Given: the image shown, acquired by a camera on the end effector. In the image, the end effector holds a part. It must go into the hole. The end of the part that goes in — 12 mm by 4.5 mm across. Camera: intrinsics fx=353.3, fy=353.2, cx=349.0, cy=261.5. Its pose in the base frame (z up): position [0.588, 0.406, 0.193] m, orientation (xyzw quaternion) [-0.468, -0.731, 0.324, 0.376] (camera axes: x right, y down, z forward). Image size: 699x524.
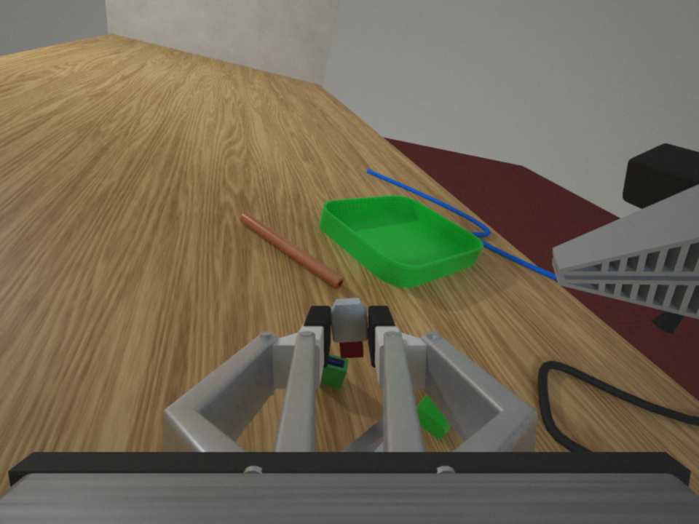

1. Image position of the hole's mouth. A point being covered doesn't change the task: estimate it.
(332, 361)
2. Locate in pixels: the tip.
(352, 355)
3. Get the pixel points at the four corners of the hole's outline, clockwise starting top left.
(322, 355), (344, 361), (342, 367), (320, 361)
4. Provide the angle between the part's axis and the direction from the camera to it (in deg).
49 degrees
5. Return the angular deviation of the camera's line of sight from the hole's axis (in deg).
44 degrees
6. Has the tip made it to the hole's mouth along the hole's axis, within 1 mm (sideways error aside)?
No
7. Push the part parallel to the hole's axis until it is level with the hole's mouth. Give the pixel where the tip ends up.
(346, 371)
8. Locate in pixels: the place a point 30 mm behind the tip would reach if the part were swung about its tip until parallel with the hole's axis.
(367, 312)
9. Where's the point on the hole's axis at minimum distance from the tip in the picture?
(338, 344)
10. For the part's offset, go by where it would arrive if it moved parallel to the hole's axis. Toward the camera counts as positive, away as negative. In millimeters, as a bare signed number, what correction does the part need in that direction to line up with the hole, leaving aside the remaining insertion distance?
-4
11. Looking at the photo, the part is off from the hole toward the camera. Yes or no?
Yes
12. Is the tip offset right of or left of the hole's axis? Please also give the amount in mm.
Right, 9 mm
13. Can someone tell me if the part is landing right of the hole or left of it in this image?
It's landing right of it.
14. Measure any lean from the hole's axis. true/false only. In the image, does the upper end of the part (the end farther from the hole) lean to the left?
true
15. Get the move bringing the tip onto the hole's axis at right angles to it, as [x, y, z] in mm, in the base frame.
[-3.2, -9.1, 0.0]
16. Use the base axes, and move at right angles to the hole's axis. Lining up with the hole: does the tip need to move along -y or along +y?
-y
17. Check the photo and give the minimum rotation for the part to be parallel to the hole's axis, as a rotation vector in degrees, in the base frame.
[-19, 0, 0]
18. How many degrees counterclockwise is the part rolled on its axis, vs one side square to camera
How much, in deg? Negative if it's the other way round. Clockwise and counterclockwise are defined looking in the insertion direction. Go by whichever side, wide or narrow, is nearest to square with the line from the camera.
-3
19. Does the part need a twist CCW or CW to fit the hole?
It needs a 6° twist CW.
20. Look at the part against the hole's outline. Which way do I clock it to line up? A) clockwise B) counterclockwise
A
